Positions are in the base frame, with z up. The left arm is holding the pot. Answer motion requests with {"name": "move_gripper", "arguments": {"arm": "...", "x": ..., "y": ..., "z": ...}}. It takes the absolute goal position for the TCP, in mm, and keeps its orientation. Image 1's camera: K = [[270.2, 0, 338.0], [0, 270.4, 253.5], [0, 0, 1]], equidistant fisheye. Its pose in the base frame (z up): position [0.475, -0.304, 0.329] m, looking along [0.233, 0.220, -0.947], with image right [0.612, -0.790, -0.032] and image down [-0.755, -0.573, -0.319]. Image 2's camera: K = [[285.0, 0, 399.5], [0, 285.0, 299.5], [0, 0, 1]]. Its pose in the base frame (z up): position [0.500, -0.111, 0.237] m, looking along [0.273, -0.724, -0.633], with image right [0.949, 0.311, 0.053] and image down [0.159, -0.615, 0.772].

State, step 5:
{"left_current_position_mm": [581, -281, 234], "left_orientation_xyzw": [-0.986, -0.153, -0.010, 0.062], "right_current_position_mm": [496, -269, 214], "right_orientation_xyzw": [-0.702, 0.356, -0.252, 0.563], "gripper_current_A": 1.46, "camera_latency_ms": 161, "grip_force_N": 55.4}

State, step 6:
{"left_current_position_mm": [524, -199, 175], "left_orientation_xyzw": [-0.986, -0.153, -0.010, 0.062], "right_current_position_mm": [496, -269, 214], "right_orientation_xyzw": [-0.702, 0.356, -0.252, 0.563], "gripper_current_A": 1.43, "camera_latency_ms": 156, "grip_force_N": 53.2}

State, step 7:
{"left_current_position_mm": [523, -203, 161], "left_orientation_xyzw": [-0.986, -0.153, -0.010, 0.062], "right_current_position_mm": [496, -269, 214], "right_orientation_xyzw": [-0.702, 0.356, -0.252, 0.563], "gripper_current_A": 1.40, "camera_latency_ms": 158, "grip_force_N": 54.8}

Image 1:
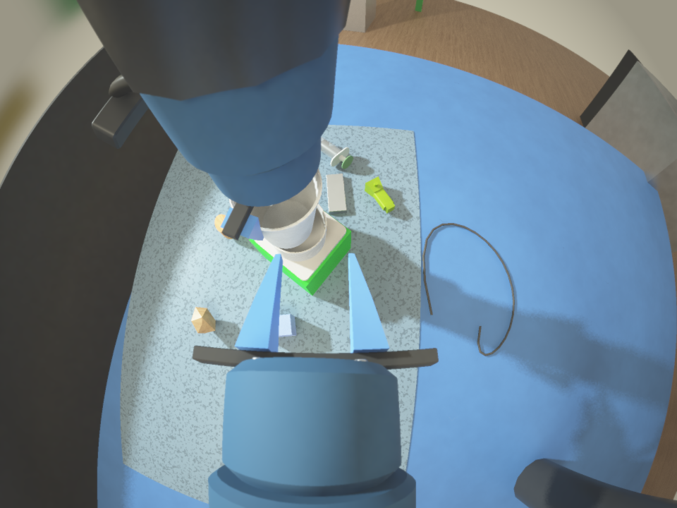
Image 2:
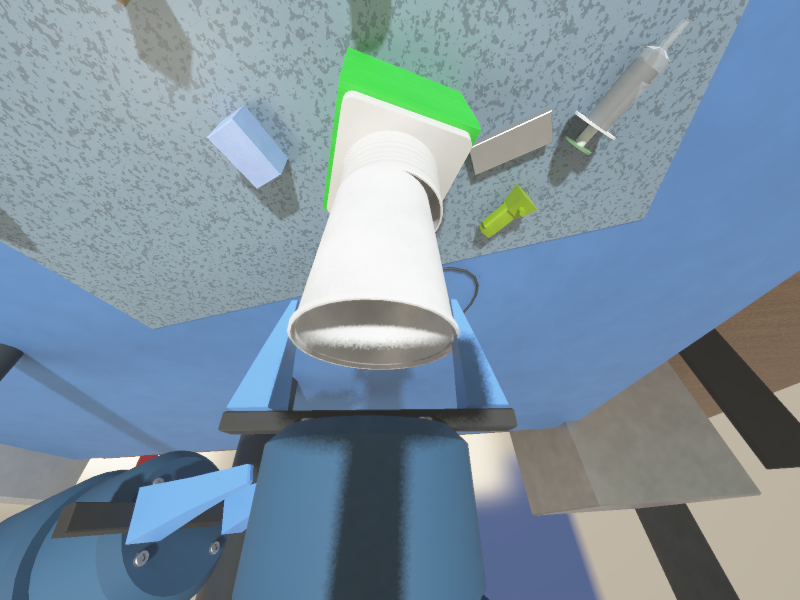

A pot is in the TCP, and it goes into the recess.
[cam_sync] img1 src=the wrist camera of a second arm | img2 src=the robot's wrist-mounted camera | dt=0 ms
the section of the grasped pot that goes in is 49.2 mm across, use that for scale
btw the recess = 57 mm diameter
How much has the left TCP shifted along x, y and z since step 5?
[-58, 78, -73]
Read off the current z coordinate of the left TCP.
161
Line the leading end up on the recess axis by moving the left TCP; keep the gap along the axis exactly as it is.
{"name": "move_gripper", "arguments": {"arm": "left", "x": 529, "y": -209, "z": 160}}
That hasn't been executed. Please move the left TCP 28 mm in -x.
{"name": "move_gripper", "arguments": {"arm": "left", "x": 495, "y": -203, "z": 161}}
